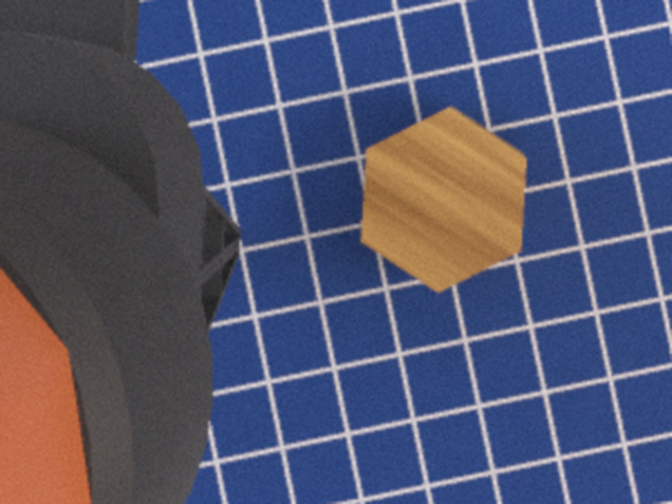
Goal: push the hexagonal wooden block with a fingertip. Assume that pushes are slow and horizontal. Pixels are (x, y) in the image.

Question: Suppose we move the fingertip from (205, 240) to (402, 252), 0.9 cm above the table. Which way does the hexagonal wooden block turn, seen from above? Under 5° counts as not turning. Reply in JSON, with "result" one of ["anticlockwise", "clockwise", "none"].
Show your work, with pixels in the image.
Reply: In the image, it goes mostly right.
The center of mass is at (445, 194).
The push's line passes below the center of mass.
Pushing right, below the center of mass, turns it counterclockwise.
Answer: {"result": "anticlockwise"}
